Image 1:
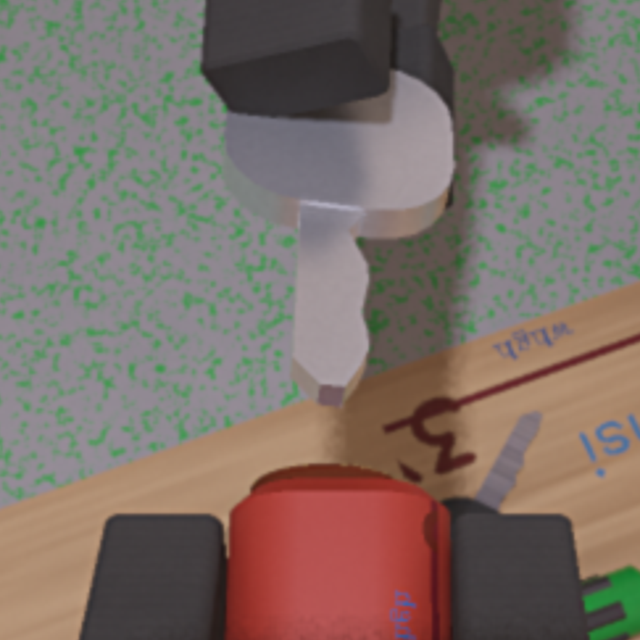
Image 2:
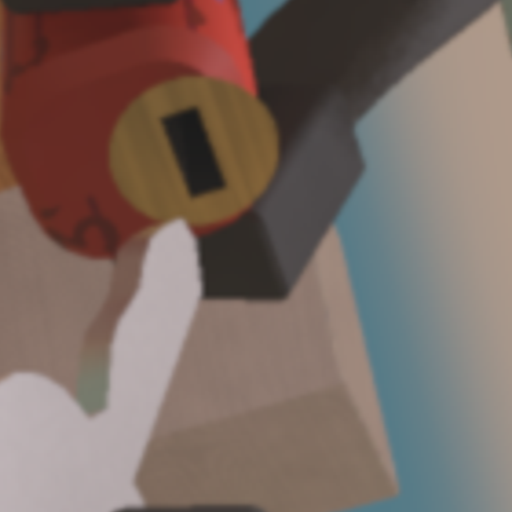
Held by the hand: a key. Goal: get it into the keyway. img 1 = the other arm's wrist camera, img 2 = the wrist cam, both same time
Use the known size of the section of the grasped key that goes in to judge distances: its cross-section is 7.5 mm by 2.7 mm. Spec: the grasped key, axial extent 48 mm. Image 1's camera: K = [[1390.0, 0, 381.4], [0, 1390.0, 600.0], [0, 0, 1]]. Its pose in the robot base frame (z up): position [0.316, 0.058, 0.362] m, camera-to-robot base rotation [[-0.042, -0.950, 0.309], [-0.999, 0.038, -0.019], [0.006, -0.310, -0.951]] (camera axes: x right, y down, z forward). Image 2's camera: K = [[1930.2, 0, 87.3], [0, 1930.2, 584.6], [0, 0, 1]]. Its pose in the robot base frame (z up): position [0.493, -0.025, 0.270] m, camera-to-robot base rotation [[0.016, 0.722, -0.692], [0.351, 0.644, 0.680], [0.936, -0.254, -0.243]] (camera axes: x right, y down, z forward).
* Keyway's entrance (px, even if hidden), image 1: (328, 492)
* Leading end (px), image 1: (330, 395)
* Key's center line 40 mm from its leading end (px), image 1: (339, 121)
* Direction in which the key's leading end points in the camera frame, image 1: [0.00, 0.82, -0.57]
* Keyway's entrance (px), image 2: (193, 152)
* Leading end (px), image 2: (172, 234)
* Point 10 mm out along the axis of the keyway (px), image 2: (202, 222)
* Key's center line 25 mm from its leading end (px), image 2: (83, 463)
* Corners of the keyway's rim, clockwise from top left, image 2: (159, 117), (197, 104), (227, 187), (190, 199)
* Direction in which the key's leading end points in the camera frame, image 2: [0.27, -0.74, 0.62]
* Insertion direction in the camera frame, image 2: [-0.03, -0.69, 0.73]
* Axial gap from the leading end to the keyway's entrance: 10.4 mm
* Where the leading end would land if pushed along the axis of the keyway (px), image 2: (165, 161)
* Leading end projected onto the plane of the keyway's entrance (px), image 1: (329, 502)

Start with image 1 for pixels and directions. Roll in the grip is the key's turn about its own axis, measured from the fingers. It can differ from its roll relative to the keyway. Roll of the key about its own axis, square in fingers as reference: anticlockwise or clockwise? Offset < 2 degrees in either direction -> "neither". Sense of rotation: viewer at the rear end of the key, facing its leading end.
Anticlockwise

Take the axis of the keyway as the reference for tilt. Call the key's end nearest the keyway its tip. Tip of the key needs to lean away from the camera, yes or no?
Yes

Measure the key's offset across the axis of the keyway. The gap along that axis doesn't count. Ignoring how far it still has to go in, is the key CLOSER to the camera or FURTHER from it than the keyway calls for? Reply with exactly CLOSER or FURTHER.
FURTHER

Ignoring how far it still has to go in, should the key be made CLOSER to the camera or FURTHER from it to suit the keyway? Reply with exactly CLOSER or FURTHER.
CLOSER

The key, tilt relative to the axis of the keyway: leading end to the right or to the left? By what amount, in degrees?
Left, 1 degree

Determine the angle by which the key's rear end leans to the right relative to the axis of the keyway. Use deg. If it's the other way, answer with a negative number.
1

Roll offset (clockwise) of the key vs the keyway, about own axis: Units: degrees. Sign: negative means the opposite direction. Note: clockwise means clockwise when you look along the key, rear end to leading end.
-9

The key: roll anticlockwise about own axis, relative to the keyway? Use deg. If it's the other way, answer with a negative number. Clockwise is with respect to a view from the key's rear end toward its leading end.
9

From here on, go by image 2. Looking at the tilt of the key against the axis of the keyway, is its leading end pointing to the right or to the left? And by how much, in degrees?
Right, 18 degrees

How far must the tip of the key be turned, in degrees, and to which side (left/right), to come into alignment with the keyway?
18 degrees, left
